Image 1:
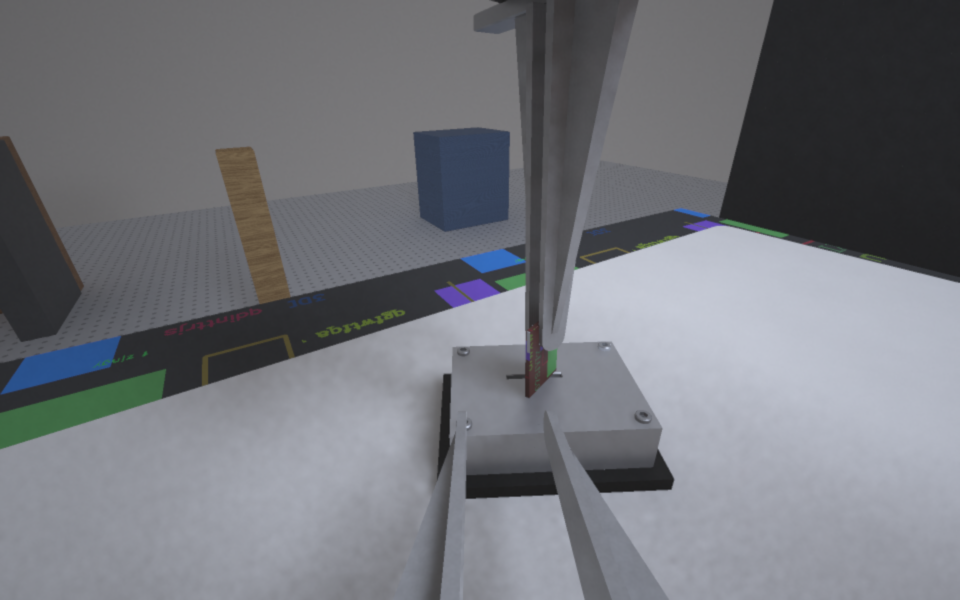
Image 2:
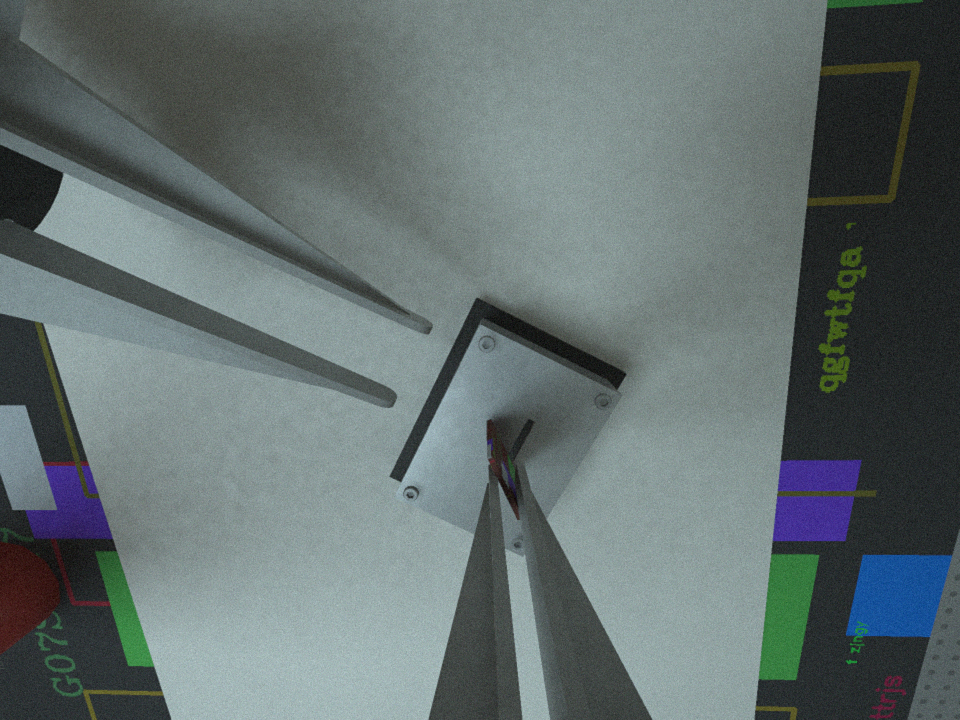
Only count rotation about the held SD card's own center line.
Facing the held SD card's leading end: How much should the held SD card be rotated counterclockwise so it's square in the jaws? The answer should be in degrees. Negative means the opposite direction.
24

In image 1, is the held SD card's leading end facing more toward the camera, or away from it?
Away
